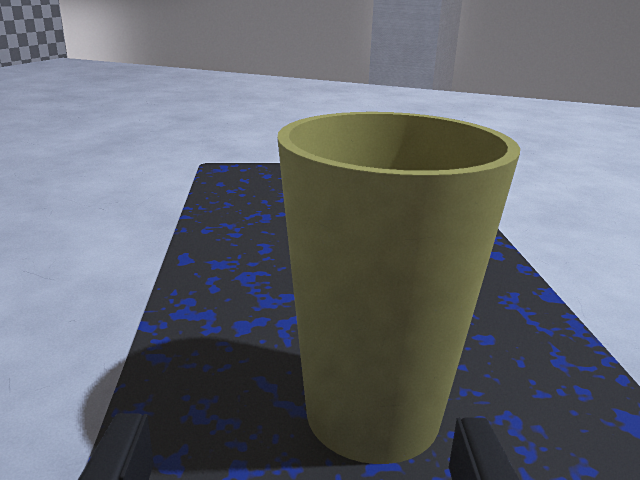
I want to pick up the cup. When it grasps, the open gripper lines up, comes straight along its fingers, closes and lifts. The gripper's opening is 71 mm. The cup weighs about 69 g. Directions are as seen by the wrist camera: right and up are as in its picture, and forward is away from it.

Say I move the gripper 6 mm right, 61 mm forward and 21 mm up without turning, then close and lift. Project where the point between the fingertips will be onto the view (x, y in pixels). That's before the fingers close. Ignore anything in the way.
(326, 316)

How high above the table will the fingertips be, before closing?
46 mm

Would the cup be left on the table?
Yes.

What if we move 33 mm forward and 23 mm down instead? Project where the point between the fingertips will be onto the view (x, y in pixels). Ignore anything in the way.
(306, 479)

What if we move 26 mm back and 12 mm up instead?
(298, 428)

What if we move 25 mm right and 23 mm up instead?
(407, 343)

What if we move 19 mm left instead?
(223, 441)

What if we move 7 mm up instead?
(302, 413)
